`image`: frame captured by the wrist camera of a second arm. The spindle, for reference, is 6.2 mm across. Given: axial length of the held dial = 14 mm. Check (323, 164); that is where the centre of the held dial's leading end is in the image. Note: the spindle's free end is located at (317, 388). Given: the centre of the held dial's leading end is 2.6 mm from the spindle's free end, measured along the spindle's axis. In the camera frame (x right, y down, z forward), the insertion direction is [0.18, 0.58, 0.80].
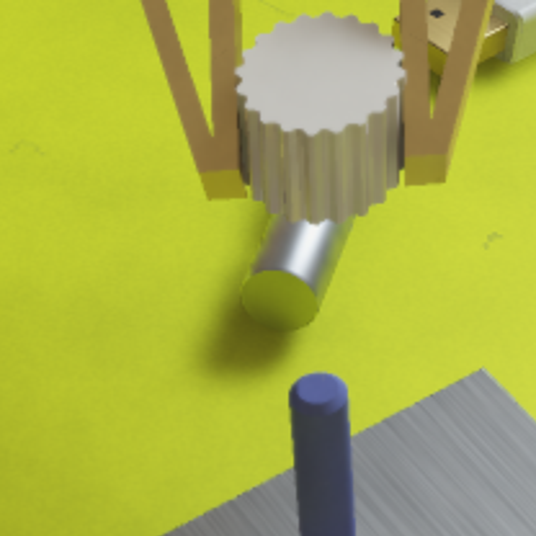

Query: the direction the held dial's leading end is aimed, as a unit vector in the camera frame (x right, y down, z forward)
[0.17, 0.51, 0.84]

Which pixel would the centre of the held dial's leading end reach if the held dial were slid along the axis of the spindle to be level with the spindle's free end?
(324, 182)

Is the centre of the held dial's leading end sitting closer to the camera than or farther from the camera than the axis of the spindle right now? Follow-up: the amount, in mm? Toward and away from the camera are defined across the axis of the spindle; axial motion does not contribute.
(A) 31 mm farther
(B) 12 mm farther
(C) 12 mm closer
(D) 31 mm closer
A

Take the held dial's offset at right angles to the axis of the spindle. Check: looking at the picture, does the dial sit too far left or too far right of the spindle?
Too far right

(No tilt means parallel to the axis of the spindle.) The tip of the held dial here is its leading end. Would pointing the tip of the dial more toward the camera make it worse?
No

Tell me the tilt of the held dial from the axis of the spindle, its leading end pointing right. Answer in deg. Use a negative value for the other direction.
-0.9

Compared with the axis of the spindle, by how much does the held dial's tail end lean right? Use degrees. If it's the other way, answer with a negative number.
+0.9
